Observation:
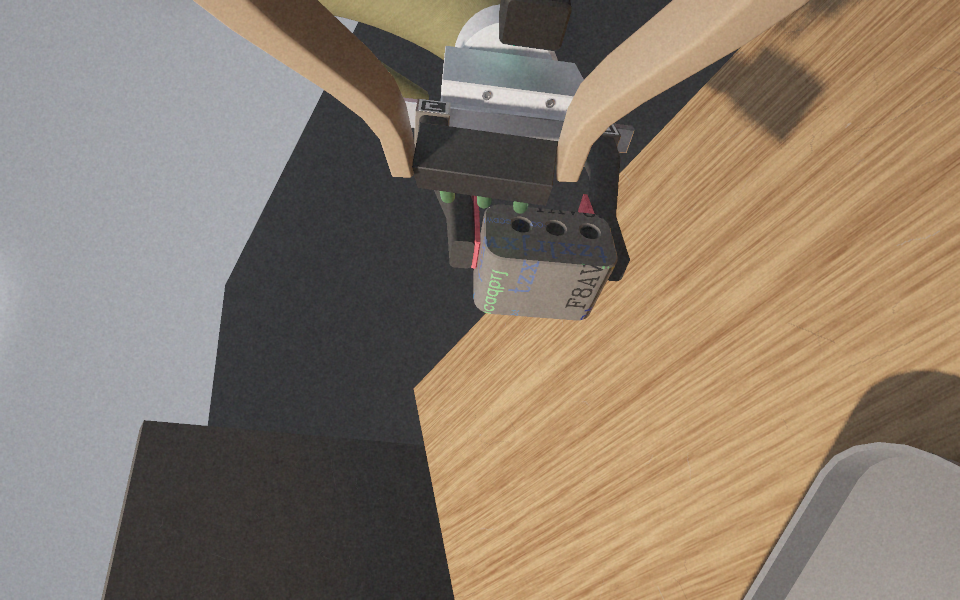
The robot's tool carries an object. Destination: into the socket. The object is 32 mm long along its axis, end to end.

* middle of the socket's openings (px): (555, 227)
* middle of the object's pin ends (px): (484, 201)
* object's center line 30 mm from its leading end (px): (485, 158)
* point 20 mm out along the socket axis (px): (572, 180)
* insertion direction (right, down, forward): [-0.13, 0.62, 0.77]
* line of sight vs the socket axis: 49.9°
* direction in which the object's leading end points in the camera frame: [0.00, 0.18, 0.98]
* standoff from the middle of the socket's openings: 0.0062 m
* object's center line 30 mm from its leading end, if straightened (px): (499, 118)
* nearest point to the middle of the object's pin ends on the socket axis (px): (560, 213)
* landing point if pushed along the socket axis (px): (481, 215)
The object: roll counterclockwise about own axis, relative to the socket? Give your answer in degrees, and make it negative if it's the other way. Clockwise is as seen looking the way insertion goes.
-6.9
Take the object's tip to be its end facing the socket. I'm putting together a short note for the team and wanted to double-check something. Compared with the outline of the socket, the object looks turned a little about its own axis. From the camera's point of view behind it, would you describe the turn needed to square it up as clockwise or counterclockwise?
Counterclockwise
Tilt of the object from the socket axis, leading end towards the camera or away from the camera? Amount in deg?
away, 28.9°
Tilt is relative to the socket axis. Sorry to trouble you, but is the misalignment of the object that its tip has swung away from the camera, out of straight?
Yes
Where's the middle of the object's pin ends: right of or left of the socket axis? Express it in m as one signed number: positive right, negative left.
-0.0254
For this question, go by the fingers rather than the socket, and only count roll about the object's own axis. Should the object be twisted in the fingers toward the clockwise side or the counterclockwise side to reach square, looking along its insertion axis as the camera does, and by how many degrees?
the counterclockwise side, 6.9 degrees
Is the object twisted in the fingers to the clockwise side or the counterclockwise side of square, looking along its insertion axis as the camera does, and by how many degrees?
the clockwise side, 6.9 degrees
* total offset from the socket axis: 0.0257 m
